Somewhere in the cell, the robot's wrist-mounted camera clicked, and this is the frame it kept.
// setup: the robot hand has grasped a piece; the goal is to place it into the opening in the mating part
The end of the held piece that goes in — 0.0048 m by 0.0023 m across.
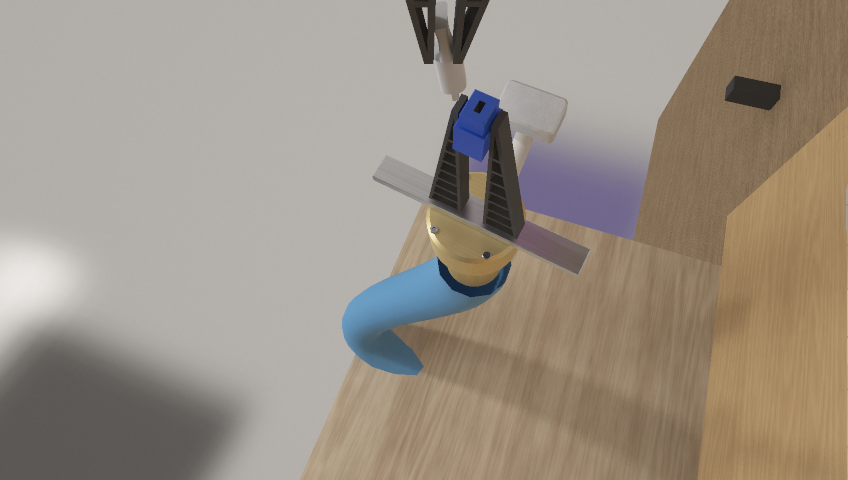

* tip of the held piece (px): (455, 95)
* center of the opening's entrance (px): (479, 106)
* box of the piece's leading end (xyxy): [452, 89, 459, 101]
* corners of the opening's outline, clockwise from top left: (479, 100), (486, 102), (479, 113), (473, 110)
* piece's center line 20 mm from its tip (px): (446, 51)
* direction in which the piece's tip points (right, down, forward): [0.20, 0.39, 0.90]
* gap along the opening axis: 9.0 mm
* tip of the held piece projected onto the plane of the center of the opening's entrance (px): (455, 110)

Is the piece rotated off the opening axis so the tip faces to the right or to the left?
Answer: right

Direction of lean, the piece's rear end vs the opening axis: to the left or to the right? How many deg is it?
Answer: 9° left

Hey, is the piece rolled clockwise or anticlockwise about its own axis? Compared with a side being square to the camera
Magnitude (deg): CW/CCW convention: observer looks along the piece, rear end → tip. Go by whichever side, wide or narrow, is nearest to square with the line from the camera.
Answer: 8° clockwise

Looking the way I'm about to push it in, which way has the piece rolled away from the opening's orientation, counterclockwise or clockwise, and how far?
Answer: Counterclockwise, 30°.

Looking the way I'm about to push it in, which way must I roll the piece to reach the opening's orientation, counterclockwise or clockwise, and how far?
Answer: Clockwise, 30°.

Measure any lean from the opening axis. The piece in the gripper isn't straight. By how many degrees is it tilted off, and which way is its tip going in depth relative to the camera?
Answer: 5°, tip toward the camera

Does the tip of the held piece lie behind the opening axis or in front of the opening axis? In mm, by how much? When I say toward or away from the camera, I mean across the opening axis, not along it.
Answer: 2.1 mm in front
